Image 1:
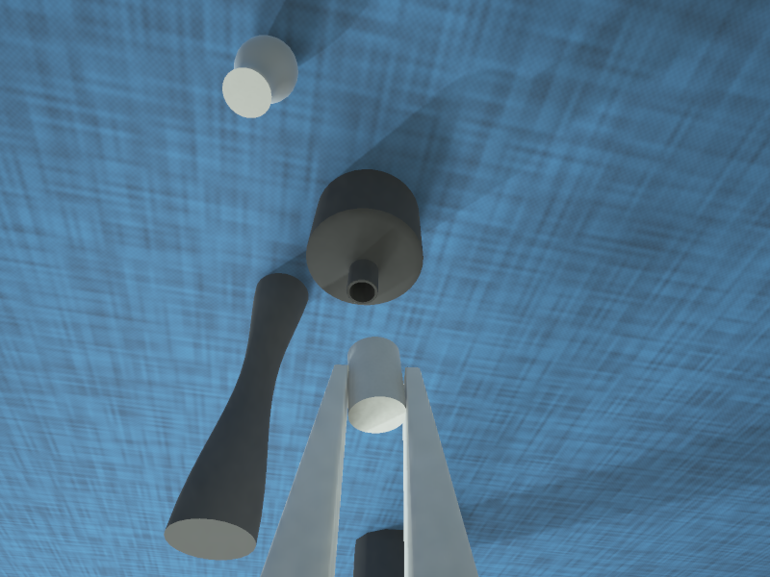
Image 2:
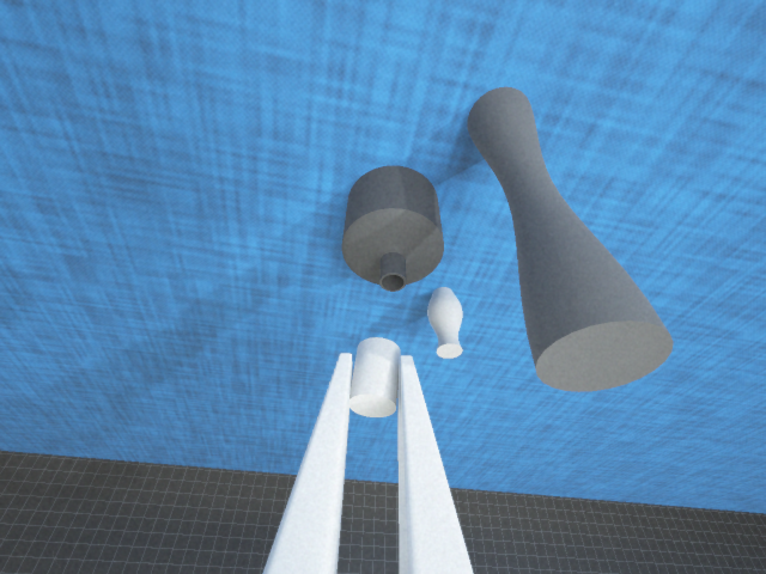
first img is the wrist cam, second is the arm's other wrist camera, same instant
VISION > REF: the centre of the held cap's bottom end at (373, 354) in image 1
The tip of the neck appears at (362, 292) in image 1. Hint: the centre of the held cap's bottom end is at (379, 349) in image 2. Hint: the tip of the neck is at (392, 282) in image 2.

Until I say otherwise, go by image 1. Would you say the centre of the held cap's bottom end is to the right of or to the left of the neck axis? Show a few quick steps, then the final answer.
Leading end at (373, 354), neck at (362, 292)
Gap along the axis ≈ 31.8 mm
Pushed straight on, it lands at (376, 288)
Its miss has a component of 13.7 px to the right
Scale that way ≈ 2.85 px/mm
Offset = 13.7 / 2.85 = 4.8 mm
So: right
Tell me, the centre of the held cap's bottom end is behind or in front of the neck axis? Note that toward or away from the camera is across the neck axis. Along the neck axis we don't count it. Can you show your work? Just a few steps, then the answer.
Image 1: leading end at (373, 354), neck at (362, 292)
Image 2: leading end at (379, 349), neck at (392, 282)
Let g be the gap along the axis, d the offset away from image 1's camera, and s the offset to the right in image 1
s ≈ 4.8 mm
In image 1 it looks 18.2 mm out along the axis: 0.62 g + 0.78 d - 0.02 s = 18.2
In image 2 it looks 23.9 mm out along the axis: 0.72 g - 0.69 d - 0.06 s = 23.9
Solving: g = 31.8 mm, d = -1.8 mm
So: in front
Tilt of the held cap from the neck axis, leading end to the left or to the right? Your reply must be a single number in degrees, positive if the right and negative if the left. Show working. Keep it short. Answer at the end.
Leading end at (373, 354)
20 mm back along its center line: (377, 410)
If it were straight, that would be at (371, 409)
The difference has a component of 5.9 px to the right
At about 3.8 px/mm, that's 5.9 / 3.8 = 1.6 mm
Its tail end leans asin(1.6 / 20) = 5° that way, so its leading end points to the left
So: -5
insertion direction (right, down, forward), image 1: [0.01, -0.61, 0.79]
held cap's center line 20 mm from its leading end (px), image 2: (372, 401)
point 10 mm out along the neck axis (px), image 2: (392, 301)
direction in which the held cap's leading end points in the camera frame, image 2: [0.09, -0.72, 0.69]
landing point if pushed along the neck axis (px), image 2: (380, 285)
